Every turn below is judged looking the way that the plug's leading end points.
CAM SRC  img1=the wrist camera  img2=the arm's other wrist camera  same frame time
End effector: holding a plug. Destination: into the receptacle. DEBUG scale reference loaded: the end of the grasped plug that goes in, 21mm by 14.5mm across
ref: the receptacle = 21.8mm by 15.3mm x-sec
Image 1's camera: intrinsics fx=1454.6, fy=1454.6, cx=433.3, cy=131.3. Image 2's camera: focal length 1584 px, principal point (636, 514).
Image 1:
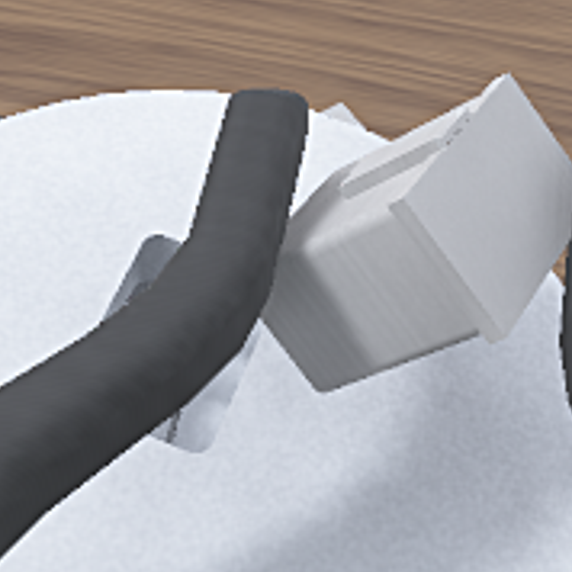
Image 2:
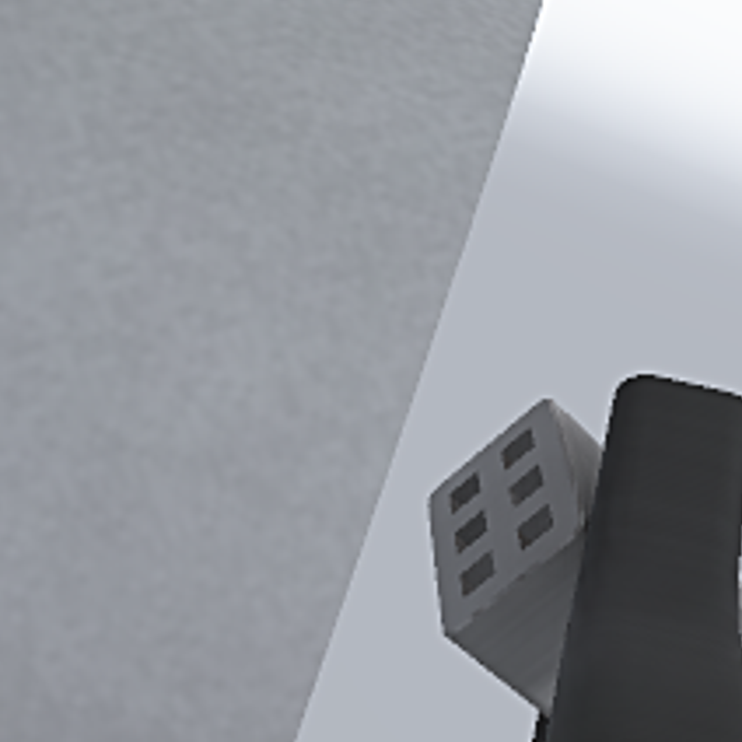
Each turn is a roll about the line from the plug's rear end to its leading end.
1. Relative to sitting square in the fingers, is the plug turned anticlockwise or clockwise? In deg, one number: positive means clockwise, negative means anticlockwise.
26

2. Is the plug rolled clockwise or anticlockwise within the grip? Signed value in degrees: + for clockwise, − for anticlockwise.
26
